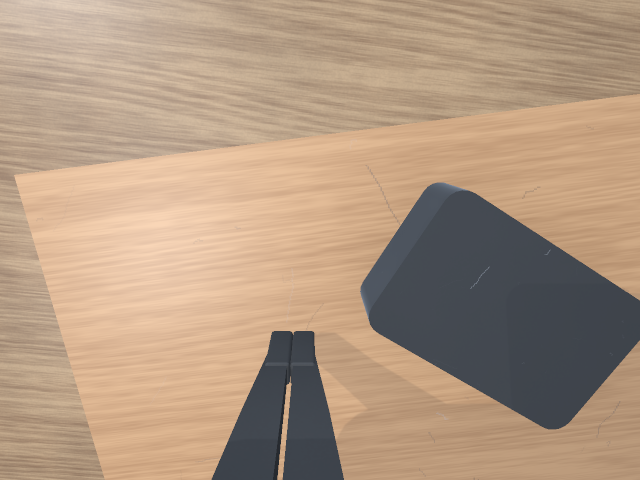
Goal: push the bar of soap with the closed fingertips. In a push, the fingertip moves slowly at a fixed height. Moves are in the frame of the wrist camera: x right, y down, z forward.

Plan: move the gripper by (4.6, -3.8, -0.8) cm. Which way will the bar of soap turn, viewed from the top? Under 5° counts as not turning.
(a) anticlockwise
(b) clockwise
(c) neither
b

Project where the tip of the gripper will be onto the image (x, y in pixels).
(419, 240)

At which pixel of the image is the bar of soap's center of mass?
(495, 304)

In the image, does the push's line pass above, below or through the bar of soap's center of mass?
Above it
